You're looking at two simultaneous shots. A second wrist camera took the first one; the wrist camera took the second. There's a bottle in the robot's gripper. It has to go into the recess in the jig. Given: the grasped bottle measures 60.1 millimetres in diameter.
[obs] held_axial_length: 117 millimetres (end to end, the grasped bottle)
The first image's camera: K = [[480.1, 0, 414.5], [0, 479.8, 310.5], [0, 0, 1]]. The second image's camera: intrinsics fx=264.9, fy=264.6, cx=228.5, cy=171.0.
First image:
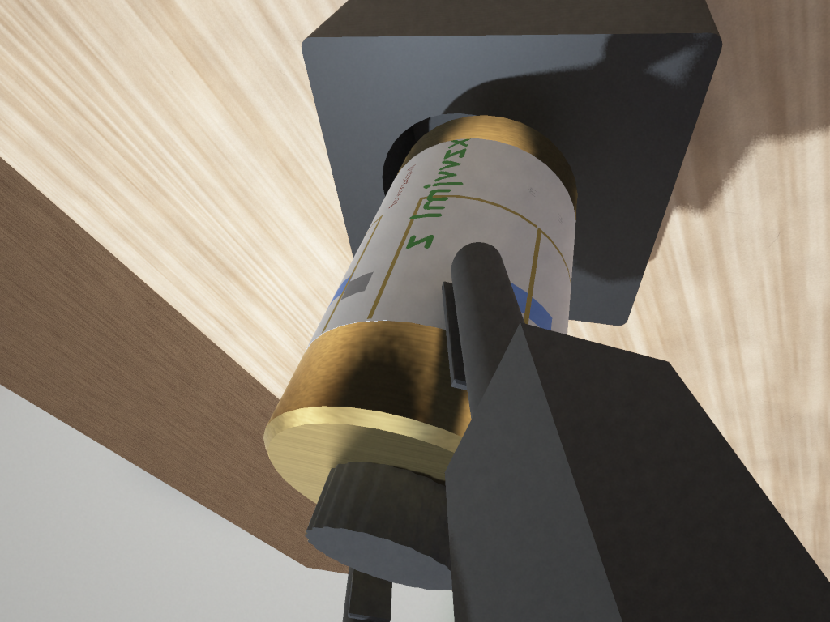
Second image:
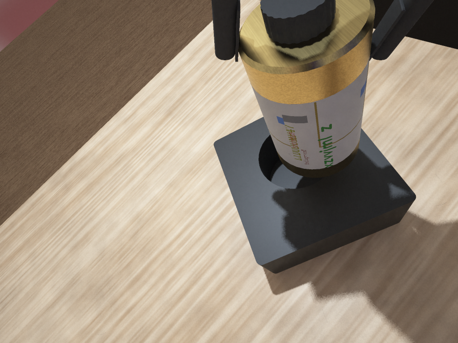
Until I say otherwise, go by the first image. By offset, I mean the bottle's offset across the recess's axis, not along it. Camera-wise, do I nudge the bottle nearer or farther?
farther
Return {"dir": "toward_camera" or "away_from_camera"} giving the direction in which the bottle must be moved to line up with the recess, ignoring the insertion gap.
{"dir": "away_from_camera"}
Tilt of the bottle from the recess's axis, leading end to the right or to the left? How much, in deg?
0.0°
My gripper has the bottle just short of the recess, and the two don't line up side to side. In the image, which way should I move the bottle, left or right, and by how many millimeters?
Left, 8.9 mm
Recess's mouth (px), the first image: (461, 194)
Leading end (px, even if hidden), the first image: (485, 198)
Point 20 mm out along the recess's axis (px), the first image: (450, 224)
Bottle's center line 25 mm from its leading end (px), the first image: (471, 244)
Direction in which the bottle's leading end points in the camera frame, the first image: [0.26, -0.72, 0.64]
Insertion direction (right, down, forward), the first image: [0.26, -0.72, 0.64]
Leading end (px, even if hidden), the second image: (316, 143)
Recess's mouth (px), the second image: (295, 154)
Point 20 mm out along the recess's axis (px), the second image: (291, 142)
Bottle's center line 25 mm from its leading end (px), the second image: (313, 125)
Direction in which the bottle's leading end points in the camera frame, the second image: [0.34, 0.44, 0.83]
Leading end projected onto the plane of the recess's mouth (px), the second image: (318, 158)
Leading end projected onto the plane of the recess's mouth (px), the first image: (495, 162)
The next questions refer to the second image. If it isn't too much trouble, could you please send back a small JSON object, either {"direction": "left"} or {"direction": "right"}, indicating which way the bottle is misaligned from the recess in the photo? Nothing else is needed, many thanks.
{"direction": "right"}
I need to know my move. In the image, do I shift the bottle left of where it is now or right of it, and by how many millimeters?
Left of it, 18.0 mm
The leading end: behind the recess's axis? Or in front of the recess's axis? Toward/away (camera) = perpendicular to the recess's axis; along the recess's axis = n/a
In front
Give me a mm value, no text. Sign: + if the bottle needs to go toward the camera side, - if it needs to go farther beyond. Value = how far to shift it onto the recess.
-8.6
